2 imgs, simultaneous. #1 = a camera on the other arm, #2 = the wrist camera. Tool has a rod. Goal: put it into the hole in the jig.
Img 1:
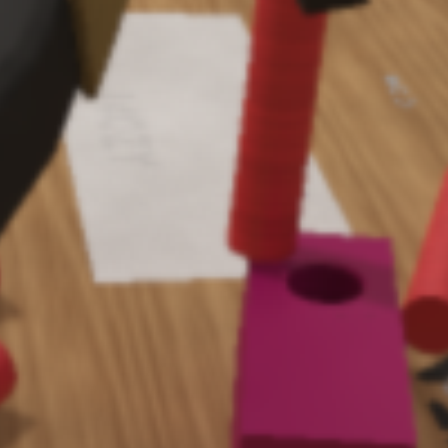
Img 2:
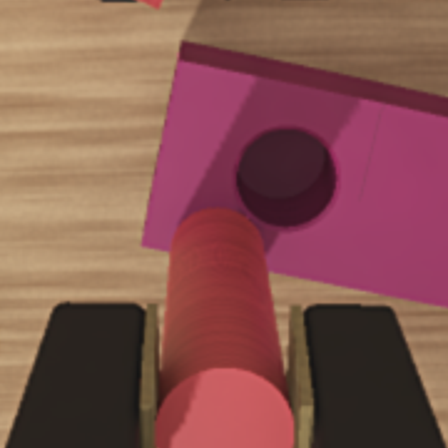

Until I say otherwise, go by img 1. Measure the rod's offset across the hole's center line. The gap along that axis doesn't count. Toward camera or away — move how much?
6.2 mm toward the camera.
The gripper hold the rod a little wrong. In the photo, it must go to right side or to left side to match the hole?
Right side
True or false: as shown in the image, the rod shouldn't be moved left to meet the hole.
True
